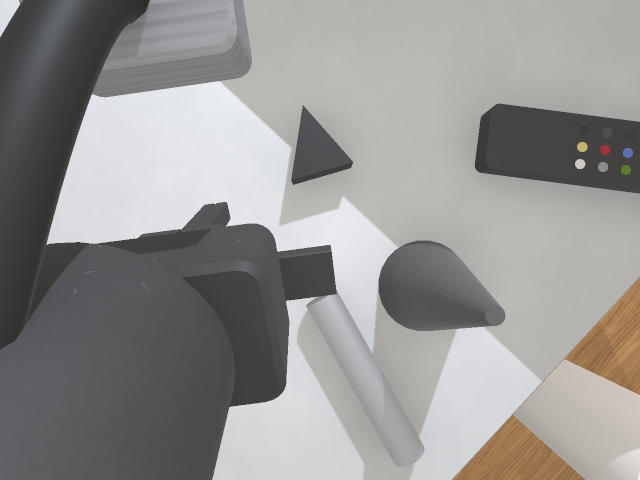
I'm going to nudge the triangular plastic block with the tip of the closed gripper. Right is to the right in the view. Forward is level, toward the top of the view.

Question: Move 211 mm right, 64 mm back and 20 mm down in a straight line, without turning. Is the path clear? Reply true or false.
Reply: false
